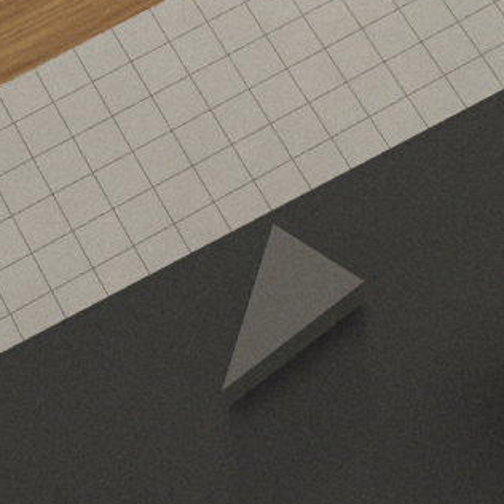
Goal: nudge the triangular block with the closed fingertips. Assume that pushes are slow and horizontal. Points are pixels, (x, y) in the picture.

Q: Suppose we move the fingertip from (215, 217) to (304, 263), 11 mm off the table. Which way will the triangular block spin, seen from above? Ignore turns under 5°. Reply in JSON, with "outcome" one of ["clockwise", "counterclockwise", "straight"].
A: {"outcome": "clockwise"}
